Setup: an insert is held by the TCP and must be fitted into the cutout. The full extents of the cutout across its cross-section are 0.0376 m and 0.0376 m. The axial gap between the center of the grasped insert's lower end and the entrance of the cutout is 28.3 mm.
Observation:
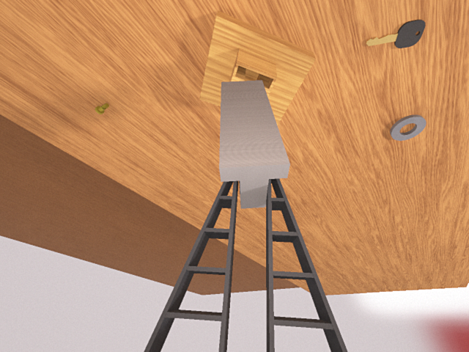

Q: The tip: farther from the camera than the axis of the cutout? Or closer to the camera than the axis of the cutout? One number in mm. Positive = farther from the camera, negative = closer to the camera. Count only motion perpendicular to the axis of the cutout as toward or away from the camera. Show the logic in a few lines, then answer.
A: Tip at (242, 100), cutout at (249, 89)
Gap along the axis ≈ 28.3 mm
Pushed straight in, it lands at (243, 86)
Its miss has a component of 2.3 px closer to the camera
Scale that way ≈ 0.93 px/mm
Offset = 2.3 / 0.93 = 2.5 mm
=> -2.5
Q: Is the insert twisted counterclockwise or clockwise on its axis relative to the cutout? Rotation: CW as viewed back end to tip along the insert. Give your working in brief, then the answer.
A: Across its tip, its midline runs from (223, 101) to (261, 100)
Matched to the cutout, that would run from (223, 95) to (259, 106)
So it's rolled about 20° counterclockwise
=> Counterclockwise
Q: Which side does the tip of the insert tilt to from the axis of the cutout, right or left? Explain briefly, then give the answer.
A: Tip at (242, 100)
50 mm back along its center line: (246, 129)
If it were straight, that would be at (238, 133)
The difference has a component of 7.0 px right
At about 1.25 px/mm, that's 7.0 / 1.25 = 5.6 mm
Its back end leans asin(5.6 / 50) = 6° that way, so its tip points left
=> Left
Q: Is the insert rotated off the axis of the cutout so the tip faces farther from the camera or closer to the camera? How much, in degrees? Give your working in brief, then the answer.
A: Tip at (242, 100)
50 mm back along its center line: (246, 129)
If it were straight, that would be at (238, 133)
The difference has a component of 4.1 px closer to the camera
At about 1.02 px/mm, that's 4.1 / 1.02 = 4.0 mm
Its back end leans asin(4.0 / 50) = 5° that way, so its tip points farther from the camera
=> 5° farther
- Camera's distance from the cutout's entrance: 23.7 cm
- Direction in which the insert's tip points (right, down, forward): [-0.06, -0.72, 0.69]
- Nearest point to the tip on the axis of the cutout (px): (248, 103)
